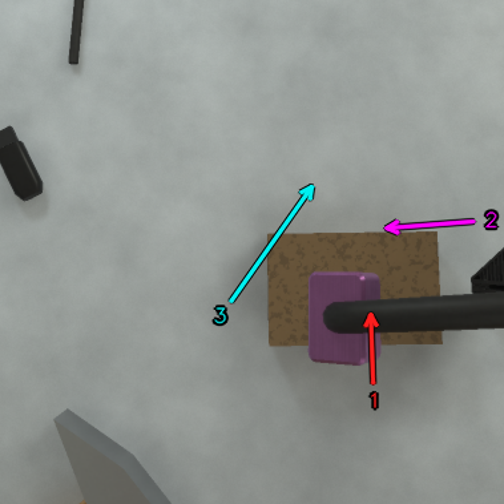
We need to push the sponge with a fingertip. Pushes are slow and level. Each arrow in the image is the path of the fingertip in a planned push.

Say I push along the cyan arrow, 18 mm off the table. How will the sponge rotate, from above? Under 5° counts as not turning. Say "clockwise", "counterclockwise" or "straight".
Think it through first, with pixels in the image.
The push goes from (231, 300) to (311, 186).
In the image, it goes mostly up.
The center of mass is at (350, 287).
The push's line passes left of the center of mass.
Pushing up, left of the center of mass, turns it clockwise.
Answer: clockwise
